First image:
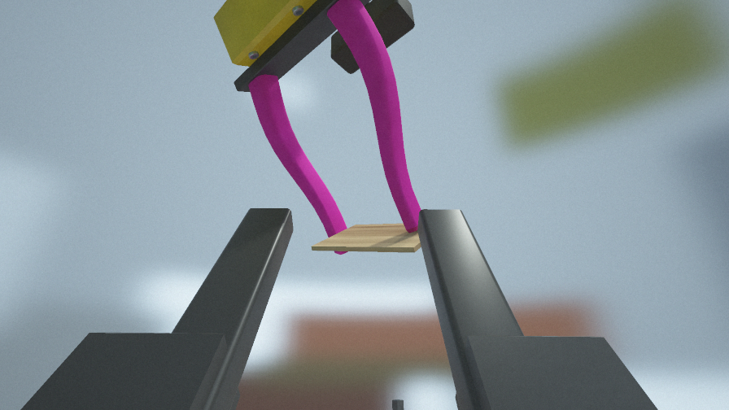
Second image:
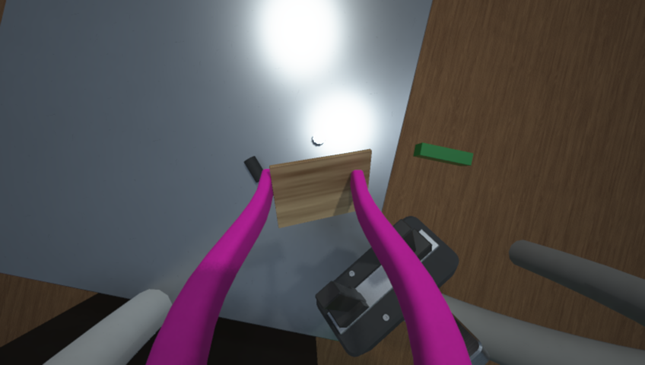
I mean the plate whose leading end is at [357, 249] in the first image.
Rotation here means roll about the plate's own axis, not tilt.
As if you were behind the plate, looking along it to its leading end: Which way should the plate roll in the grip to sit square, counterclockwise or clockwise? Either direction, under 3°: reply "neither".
Clockwise
